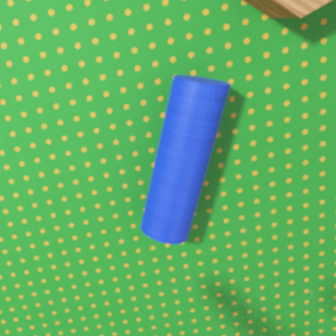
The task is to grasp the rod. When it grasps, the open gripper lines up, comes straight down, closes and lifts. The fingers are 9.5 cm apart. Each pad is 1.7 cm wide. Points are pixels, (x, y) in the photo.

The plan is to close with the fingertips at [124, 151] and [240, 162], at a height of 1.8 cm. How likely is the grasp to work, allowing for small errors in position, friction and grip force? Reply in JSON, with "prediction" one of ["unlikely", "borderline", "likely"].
{"prediction": "likely"}
